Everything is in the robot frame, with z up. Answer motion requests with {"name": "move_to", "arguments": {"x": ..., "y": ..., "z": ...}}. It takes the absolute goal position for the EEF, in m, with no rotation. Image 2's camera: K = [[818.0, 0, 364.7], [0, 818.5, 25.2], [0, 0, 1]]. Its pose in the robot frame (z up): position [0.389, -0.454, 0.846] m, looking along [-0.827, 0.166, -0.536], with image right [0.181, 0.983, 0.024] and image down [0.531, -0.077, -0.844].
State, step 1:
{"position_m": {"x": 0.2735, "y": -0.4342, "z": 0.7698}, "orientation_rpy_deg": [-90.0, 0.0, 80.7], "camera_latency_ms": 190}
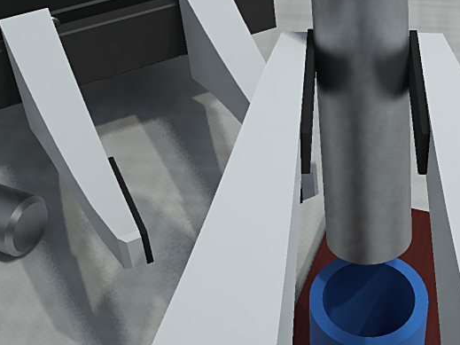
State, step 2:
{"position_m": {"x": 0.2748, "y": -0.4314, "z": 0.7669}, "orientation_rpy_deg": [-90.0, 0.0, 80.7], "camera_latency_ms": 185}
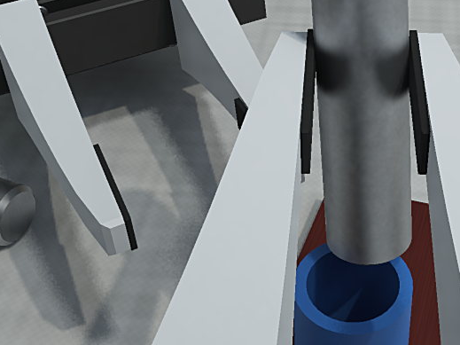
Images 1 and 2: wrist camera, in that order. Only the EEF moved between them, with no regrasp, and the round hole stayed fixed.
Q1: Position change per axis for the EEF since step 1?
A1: {"x": 0.0013, "y": 0.0028, "z": -0.0029}

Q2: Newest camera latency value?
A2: 185 ms

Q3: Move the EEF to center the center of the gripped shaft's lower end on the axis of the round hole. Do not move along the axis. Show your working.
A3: Now at {"x": 0.2748, "y": -0.4314, "z": 0.7669}
Move by {"x": 0.0050, "y": -0.0038, "z": 0.0000}
x: 0.2748 + 0.0050 = 0.2798
y: -0.4314 - 0.0038 = -0.4352
z: 0.7669 + 0.0000 = 0.7669
Answer: {"name": "move_to", "arguments": {"x": 0.2798, "y": -0.4352, "z": 0.7669}}

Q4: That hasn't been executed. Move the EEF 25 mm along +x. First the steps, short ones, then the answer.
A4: Now at {"x": 0.2748, "y": -0.4314, "z": 0.7669}
Move by {"x": 0.0250, "y": 0.0000, "z": 0.0000}
x: 0.2748 + 0.0250 = 0.2998
y: -0.4314 + 0.0000 = -0.4314
z: 0.7669 + 0.0000 = 0.7669
Answer: {"name": "move_to", "arguments": {"x": 0.2998, "y": -0.4314, "z": 0.7669}}
